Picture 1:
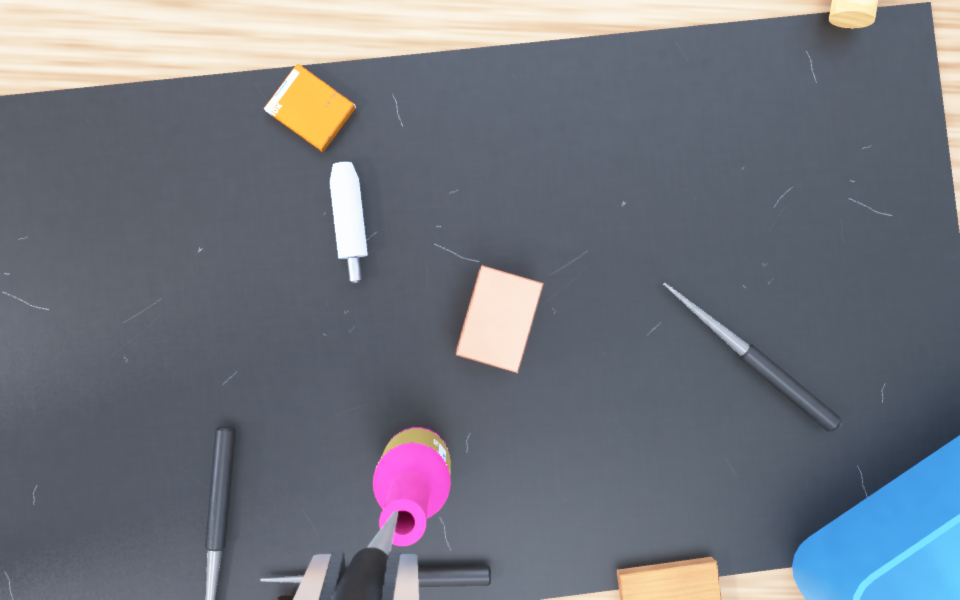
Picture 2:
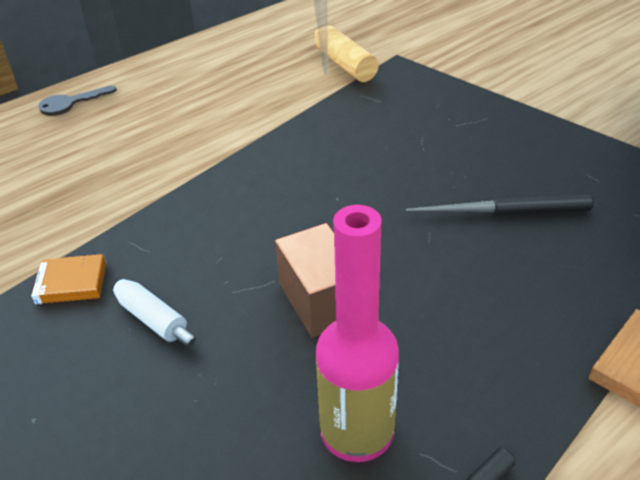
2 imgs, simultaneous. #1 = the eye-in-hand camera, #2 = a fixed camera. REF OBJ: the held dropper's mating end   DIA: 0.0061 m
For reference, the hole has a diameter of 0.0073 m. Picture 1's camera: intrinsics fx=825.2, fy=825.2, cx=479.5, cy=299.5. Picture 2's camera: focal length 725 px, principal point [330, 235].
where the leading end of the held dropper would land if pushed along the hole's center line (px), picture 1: [404, 479]
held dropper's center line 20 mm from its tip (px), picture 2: [320, 1]
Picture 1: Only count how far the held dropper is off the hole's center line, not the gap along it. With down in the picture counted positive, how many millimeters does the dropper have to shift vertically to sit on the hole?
12.8 mm
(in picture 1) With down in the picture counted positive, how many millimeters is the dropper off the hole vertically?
-12.8 mm
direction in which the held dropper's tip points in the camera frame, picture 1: [0.00, 0.03, 1.00]
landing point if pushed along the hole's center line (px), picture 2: [329, 199]
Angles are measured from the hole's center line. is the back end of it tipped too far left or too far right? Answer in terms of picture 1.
left
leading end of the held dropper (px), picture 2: [325, 73]
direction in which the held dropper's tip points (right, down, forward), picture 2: [0.06, 0.73, 0.68]
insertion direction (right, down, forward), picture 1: [-0.04, 0.02, 1.00]
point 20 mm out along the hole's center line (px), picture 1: [398, 540]
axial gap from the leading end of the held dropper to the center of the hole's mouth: 42.6 mm
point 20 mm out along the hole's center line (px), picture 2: [357, 164]
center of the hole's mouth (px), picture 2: [357, 220]
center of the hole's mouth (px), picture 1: [402, 522]
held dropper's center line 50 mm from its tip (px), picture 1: [368, 574]
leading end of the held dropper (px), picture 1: [395, 512]
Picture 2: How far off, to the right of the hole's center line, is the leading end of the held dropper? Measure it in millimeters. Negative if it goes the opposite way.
-8.1
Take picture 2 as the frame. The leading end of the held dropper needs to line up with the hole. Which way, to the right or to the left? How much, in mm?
right, 8.1 mm
